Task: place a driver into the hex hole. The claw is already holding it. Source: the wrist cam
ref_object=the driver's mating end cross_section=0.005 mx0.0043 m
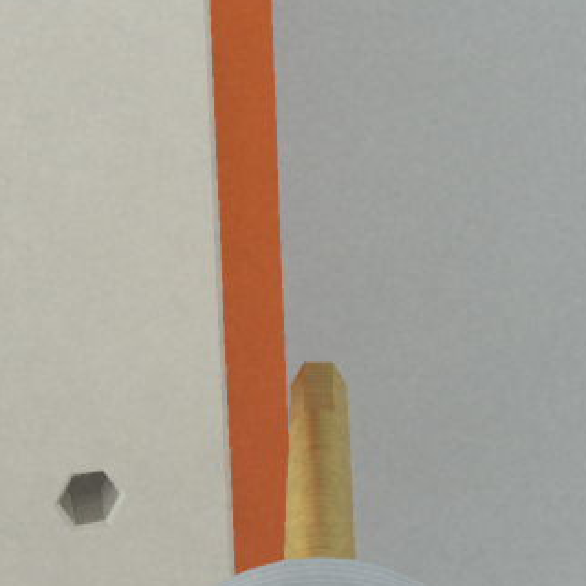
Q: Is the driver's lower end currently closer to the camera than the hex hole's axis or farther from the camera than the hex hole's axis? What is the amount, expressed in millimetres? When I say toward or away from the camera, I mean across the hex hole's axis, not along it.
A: 6.0 mm closer
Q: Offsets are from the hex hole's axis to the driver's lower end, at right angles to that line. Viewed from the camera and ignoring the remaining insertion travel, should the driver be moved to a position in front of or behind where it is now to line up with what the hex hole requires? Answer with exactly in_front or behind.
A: behind
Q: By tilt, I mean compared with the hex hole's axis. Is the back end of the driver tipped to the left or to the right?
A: left
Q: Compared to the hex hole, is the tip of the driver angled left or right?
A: Right.
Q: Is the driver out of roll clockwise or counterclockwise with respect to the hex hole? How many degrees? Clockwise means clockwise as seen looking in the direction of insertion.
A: 2 degrees clockwise
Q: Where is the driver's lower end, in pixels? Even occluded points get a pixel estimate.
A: (318, 383)
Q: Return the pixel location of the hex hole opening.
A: (90, 500)
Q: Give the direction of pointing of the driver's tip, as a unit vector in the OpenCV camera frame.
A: [0.00, -0.13, 0.99]
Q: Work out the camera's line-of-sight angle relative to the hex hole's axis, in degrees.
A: 29
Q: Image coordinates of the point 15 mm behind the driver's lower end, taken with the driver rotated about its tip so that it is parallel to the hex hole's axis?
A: (368, 464)
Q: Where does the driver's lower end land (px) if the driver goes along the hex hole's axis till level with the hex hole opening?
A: (295, 344)
